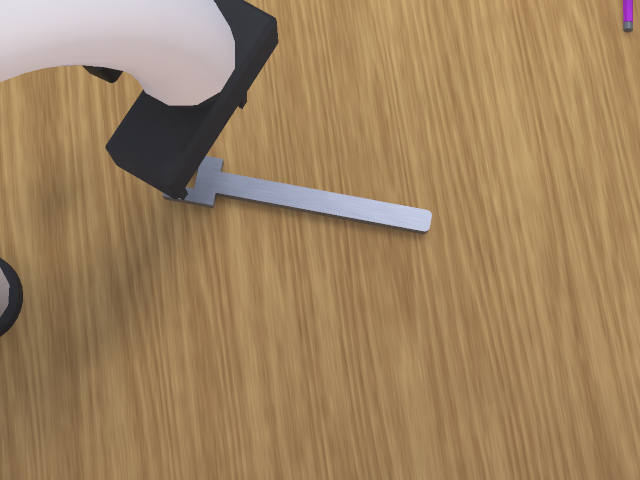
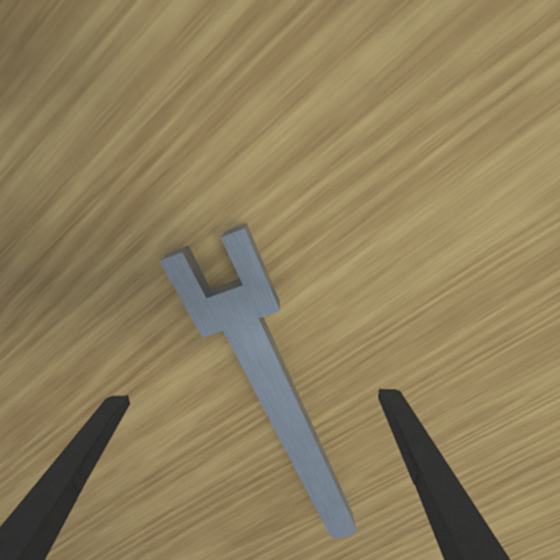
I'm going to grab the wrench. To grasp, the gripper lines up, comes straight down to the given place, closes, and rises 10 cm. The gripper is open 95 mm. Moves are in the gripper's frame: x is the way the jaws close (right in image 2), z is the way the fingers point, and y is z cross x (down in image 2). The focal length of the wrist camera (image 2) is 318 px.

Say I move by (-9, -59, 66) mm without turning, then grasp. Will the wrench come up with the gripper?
No

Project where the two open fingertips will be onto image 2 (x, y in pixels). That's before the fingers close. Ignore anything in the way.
(143, 212) and (332, 208)

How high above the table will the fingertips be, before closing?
9 mm

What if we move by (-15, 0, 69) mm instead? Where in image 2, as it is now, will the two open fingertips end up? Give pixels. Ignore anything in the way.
(153, 313) and (316, 309)

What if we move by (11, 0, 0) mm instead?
(159, 398) and (407, 392)
